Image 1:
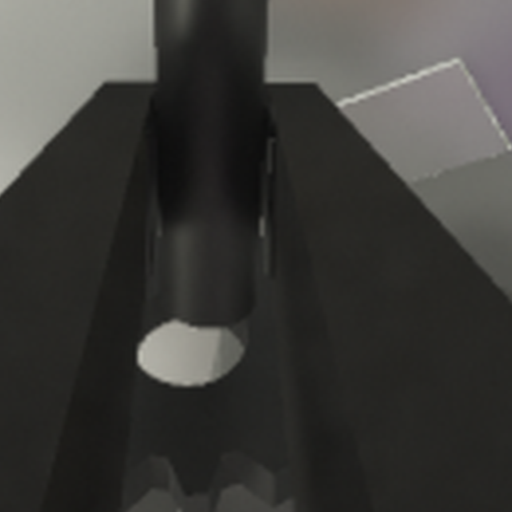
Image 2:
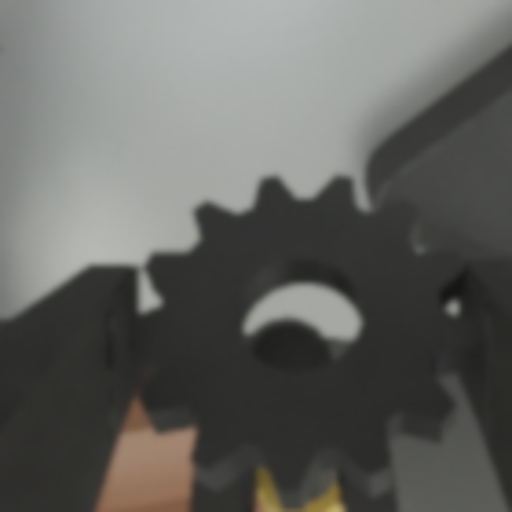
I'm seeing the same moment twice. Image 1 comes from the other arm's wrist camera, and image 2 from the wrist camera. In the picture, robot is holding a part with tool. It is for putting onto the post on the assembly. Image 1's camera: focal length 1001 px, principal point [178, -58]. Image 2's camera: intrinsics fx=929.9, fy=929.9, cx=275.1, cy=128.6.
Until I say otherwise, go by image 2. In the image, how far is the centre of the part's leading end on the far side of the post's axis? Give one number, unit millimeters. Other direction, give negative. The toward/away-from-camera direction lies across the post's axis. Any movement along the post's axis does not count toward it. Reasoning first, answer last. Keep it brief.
Image 2: leading end at [302, 337], post at [284, 354]
Image 1: leading end at [188, 332], post at [208, 301]
Let g be the gap along the axis, d the offset away from image 2's camera, and s the offset to the right in image 2
s ≈ 2.9 mm
In image 2 it looks 1.9 mm out along the axis: 0.38 g + 0.92 d - 0.02 s = 1.9
In image 1 it looks 4.4 mm out along the axis: 0.7 g - 0.71 d - 0.09 s = 4.4
Solving: g = 6.2 mm, d = -0.4 mm
Final answer: -0.4
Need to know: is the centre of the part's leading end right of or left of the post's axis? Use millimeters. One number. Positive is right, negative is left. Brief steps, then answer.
Leading end at [302, 337], post at [284, 354]
Gap along the axis ≈ 6.2 mm
Pushed straight on, it lands at [304, 354]
Its miss has a component of 19.2 px right
Scale that way ≈ 6.75 px/mm
Offset = 19.2 / 6.75 = 2.8 mm
Final answer: 2.8
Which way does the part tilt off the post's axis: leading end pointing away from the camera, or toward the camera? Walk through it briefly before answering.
Leading end at [302, 337]
10 mm back along its center line: [296, 303]
If it were straight, that would be at [298, 308]
The difference has a component of 5.5 px away from the camera
At about 6.87 px/mm, that's 5.5 / 6.87 = 0.8 mm
Its rear end leans asin(0.8 / 10) = 5° that way, so its leading end points toward the camera
Final answer: Toward
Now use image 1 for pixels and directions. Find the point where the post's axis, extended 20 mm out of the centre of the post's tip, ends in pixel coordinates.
[208, 399]
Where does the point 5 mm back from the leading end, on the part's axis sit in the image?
[190, 355]
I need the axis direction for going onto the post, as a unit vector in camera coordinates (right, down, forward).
[-0.01, -0.90, -0.43]
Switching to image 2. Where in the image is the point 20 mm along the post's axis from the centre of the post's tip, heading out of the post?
[275, 296]
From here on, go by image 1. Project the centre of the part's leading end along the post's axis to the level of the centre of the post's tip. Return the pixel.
[188, 301]
